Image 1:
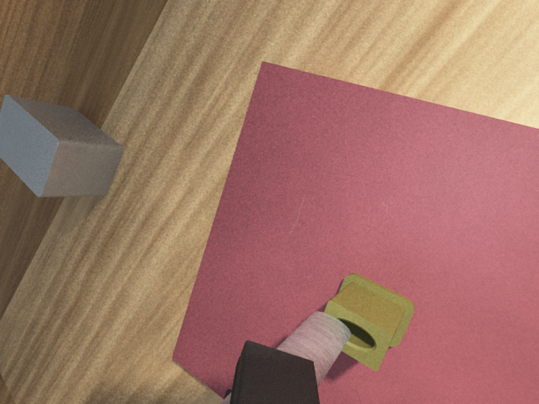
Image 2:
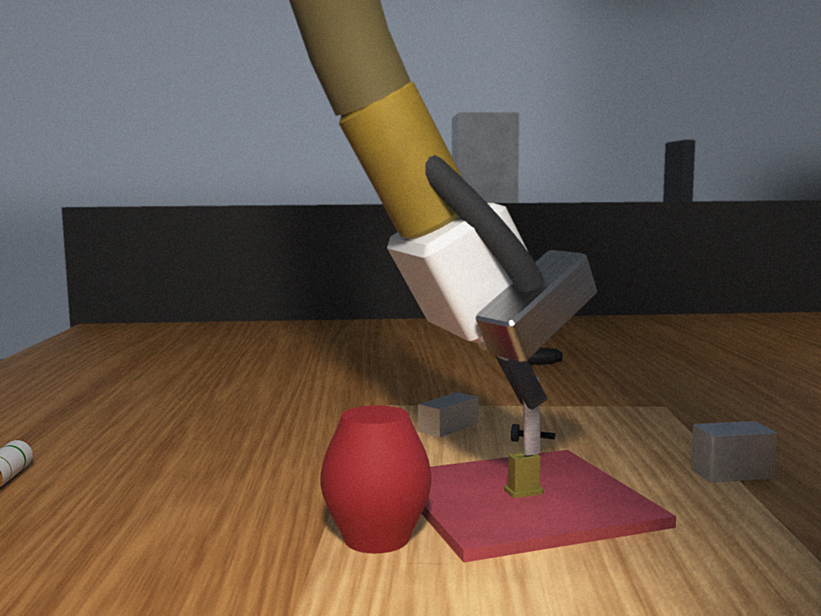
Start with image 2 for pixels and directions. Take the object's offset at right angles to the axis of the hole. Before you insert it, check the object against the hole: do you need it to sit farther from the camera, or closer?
Closer

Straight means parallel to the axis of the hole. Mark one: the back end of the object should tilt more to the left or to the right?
right

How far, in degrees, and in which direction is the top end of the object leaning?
2° to the left

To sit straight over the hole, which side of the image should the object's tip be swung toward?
Left

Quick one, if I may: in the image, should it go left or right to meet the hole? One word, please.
left
